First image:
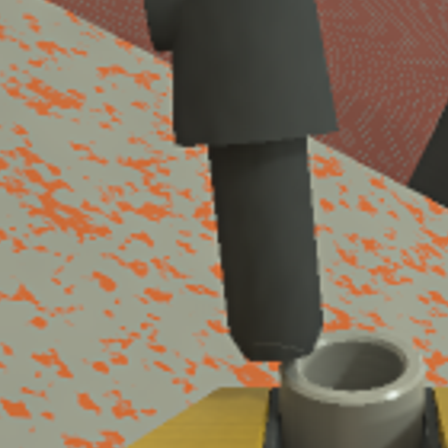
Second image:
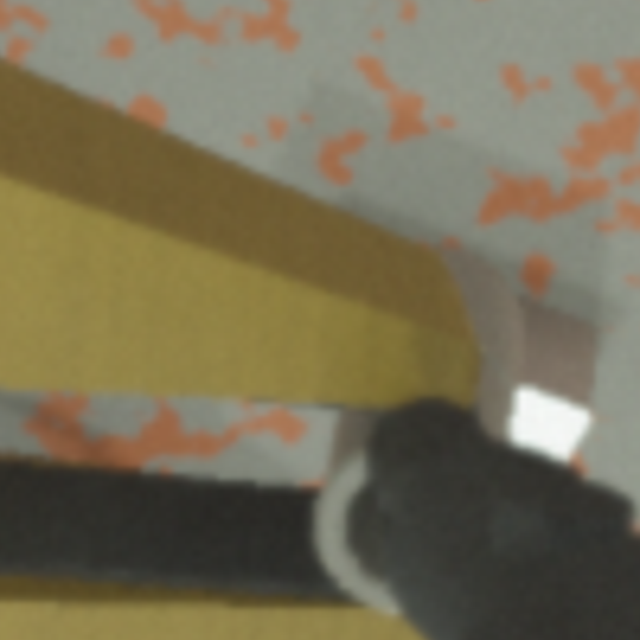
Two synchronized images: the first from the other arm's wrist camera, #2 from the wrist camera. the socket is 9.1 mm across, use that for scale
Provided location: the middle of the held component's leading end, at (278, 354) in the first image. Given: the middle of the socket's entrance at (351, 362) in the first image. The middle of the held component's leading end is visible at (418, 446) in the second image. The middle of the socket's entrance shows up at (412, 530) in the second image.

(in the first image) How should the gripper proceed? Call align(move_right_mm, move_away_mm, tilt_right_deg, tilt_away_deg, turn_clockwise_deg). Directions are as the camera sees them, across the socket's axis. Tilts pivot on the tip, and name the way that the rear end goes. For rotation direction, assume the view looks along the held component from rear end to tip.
align(6.4, 0.2, 4, -17, 0)
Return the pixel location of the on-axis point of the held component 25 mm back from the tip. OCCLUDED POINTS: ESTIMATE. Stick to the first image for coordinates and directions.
(248, 55)
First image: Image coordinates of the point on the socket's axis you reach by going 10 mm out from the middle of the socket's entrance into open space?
(351, 258)
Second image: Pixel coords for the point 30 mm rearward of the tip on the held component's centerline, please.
(551, 623)
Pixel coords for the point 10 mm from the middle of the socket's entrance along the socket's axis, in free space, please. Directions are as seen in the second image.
(403, 594)
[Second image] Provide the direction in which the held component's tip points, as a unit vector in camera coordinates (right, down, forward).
[-0.34, -0.47, 0.82]
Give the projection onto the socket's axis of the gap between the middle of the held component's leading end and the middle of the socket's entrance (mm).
1.0 mm
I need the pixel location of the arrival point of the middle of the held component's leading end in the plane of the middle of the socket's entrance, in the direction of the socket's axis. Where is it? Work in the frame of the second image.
(419, 440)
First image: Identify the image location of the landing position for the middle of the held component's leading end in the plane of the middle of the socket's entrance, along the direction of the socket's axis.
(279, 364)
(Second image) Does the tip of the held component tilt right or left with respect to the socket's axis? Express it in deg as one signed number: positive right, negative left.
-17
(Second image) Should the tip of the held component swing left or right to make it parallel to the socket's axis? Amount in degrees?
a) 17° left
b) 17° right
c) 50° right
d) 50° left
b
